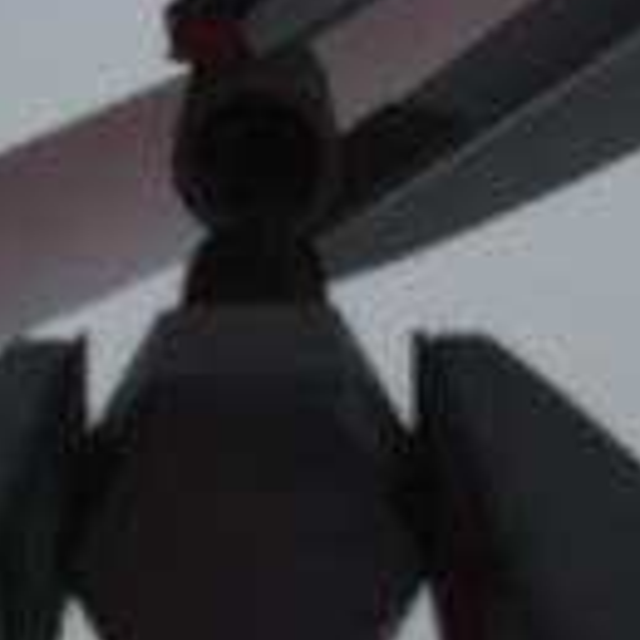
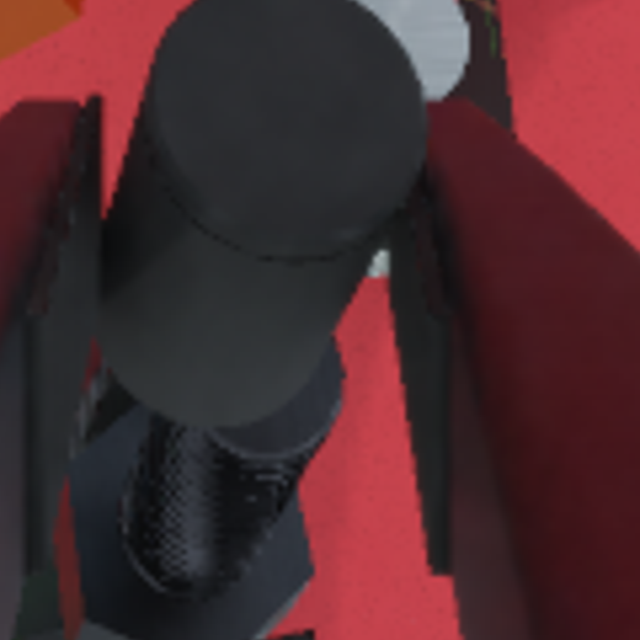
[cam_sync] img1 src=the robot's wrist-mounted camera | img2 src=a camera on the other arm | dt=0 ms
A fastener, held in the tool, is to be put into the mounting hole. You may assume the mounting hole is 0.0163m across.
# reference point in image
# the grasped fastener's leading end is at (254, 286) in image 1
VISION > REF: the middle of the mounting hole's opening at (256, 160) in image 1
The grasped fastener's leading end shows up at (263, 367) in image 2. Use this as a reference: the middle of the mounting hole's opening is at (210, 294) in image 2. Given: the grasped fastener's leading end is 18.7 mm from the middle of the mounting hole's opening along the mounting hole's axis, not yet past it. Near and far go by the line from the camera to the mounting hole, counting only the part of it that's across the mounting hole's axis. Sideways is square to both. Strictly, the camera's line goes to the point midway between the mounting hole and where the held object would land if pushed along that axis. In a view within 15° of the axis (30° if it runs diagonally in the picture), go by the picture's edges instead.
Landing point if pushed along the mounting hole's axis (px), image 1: (255, 232)
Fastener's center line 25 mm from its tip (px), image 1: (251, 381)
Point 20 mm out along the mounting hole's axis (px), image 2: (171, 388)
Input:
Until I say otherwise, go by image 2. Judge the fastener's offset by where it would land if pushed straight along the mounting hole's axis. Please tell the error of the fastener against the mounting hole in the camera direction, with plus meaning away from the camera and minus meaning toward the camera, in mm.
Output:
+5.2 mm
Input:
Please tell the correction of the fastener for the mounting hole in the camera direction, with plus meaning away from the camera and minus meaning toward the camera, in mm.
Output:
-5.2 mm
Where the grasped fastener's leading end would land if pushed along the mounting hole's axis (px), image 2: (306, 279)
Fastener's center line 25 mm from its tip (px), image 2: (215, 465)
